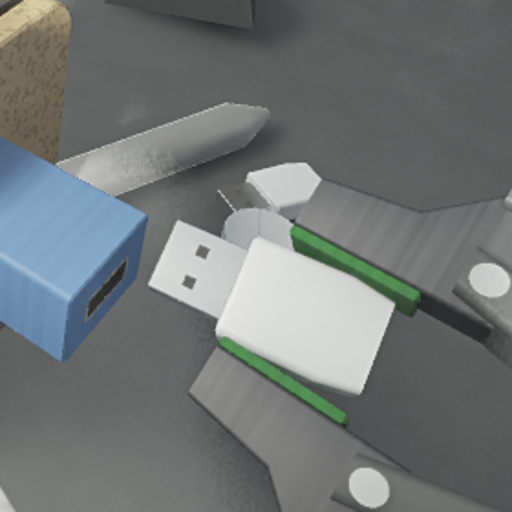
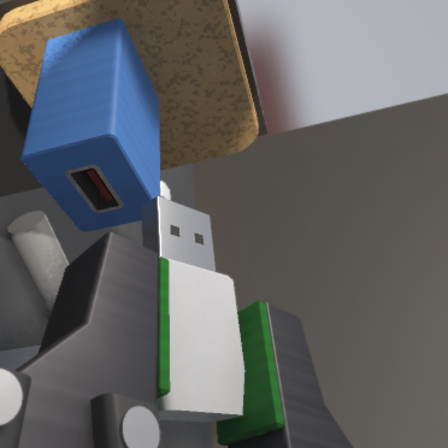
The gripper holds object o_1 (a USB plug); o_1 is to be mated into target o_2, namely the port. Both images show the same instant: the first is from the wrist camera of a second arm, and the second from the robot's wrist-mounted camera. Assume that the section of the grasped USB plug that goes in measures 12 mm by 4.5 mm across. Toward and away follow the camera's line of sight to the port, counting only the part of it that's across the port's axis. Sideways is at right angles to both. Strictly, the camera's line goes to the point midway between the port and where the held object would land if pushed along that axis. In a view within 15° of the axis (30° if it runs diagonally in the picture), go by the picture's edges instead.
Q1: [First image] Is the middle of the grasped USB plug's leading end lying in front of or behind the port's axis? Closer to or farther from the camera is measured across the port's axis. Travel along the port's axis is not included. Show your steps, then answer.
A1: The first image: tip at (162, 254), port at (106, 288)
The second image: tip at (176, 210), port at (95, 190)
Let g be the gap along the axis, d the offset away from the first image's camera, and s the offset downward in the first image
s ≈ -9.9 mm
In the first image it looks 5.1 mm out along the axis: 0.96 g + 0.27 d + 0.01 s = 5.1
In the second image it looks 14.1 mm across the axis (right is positive): -0.4 d - 0.92 s = 14.1
Solving: g = 8.9 mm, d = -12.5 mm
Final answer: in front

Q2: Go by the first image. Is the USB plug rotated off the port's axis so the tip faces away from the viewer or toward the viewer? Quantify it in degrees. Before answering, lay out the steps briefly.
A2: If it were straight, the USB plug would be seen about 76° from end-on
It's seen about 81° from end-on
Its back end leans 81 - 76 = 5° away from the viewer, so its tip points toward the viewer
Final answer: 5 degrees toward

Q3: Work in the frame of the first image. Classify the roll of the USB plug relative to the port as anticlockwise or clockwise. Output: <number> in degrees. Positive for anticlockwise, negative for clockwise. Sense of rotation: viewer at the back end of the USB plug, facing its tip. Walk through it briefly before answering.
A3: Across its tip, its midline runs from (147, 287) to (177, 221)
Matched to the port, that would run from (148, 278) to (176, 231)
So it's rolled about 33° anticlockwise
Final answer: 33

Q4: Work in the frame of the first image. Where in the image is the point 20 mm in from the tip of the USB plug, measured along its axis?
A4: (287, 310)

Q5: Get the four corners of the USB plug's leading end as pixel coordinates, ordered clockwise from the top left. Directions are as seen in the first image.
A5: (176, 218), (178, 224), (149, 290), (146, 285)

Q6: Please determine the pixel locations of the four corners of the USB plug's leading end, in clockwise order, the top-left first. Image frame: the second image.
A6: (140, 205), (157, 194), (210, 214), (193, 224)

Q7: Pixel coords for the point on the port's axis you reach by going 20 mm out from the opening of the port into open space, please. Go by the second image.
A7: (87, 284)

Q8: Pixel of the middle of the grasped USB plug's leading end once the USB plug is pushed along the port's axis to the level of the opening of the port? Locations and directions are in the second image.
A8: (174, 171)

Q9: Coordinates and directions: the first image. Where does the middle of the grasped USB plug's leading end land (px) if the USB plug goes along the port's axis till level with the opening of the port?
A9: (116, 228)

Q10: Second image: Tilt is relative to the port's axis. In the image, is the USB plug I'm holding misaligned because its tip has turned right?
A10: No

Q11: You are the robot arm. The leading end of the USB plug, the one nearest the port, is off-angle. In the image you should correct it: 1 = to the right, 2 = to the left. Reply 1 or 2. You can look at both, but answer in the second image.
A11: 1
